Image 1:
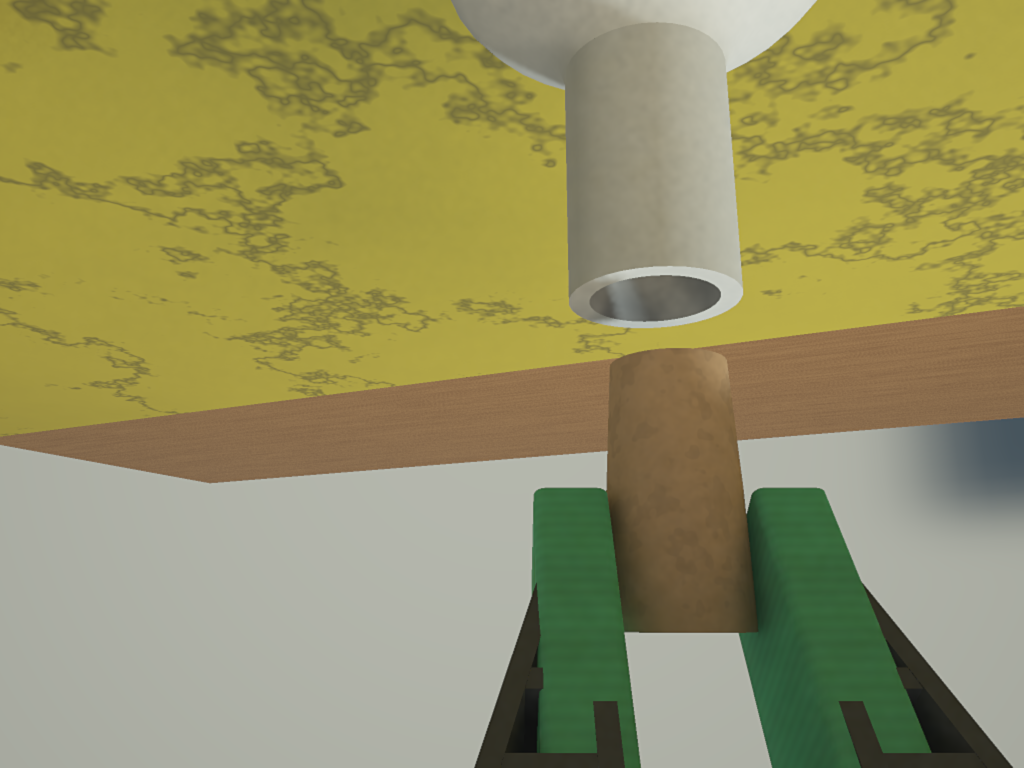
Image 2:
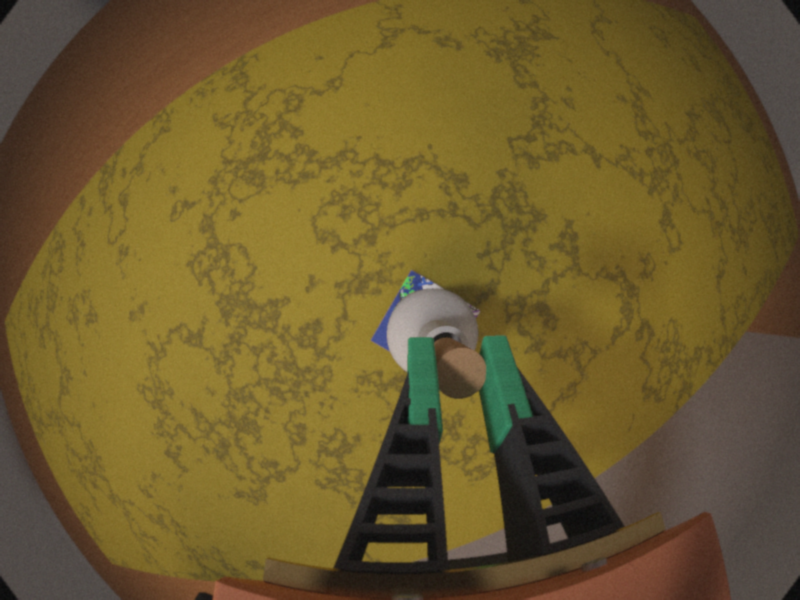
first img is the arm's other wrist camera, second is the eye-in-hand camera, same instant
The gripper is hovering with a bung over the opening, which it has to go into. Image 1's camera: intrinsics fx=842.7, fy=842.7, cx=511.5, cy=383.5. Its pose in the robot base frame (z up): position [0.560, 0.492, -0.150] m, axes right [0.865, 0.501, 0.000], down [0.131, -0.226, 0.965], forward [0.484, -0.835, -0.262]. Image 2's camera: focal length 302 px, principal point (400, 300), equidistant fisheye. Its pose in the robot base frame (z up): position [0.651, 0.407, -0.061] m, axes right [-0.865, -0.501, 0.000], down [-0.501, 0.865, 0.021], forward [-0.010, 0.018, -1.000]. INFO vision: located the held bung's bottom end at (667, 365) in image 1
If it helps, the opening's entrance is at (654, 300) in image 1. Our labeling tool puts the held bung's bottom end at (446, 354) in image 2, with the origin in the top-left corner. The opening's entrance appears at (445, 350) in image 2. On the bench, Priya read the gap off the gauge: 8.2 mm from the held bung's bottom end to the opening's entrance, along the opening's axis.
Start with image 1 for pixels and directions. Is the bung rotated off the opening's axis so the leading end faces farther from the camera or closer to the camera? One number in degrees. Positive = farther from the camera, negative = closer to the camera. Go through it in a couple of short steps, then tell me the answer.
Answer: If it were straight, the bung would be seen about 74° from end-on
It's seen about 74° from end-on
Its rear end leans 74 - 74 = 0°
Answer: 0
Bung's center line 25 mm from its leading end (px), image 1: (678, 584)
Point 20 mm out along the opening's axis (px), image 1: (662, 465)
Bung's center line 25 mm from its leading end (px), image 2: (457, 370)
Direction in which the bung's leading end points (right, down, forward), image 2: [0.00, -0.02, 1.00]
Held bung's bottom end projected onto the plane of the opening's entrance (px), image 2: (443, 350)
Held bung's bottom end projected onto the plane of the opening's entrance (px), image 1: (664, 299)
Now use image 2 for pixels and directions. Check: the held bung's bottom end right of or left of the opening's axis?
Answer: Left
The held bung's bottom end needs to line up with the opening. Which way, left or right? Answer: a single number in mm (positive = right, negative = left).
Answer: 1.1
